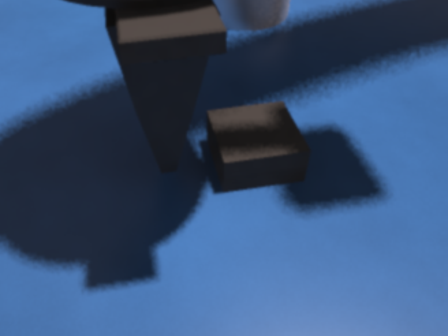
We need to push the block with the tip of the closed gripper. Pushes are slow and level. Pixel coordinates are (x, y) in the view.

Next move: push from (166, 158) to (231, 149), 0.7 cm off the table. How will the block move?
It slides along with almost no turn.
